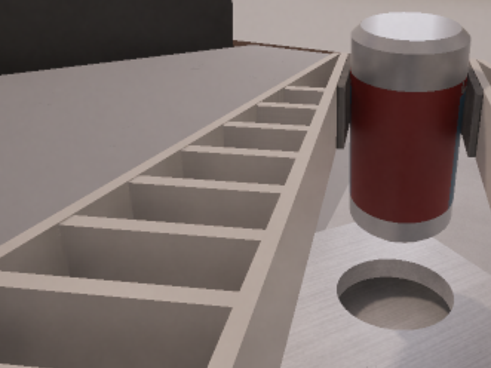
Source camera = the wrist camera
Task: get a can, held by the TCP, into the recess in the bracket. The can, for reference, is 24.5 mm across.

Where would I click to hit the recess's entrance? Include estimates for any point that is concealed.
[394, 290]
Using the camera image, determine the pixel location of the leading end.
[399, 214]
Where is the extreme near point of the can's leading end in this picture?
[397, 242]
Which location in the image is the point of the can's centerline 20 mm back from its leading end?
[403, 142]
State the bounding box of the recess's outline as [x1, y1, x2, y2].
[336, 259, 453, 329]
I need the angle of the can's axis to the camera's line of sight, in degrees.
52
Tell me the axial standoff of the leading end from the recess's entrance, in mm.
22.0
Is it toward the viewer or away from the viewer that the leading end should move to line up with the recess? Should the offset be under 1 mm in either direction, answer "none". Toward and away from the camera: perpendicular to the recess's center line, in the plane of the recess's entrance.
Away
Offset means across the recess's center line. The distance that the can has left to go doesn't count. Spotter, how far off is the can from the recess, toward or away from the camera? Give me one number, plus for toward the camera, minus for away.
+1.7 mm
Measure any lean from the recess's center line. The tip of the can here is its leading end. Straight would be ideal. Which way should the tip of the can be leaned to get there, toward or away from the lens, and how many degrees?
Toward the lens, 12°
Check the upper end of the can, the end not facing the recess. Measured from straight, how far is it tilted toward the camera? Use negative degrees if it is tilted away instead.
12°
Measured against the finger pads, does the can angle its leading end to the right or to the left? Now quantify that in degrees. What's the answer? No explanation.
1° right
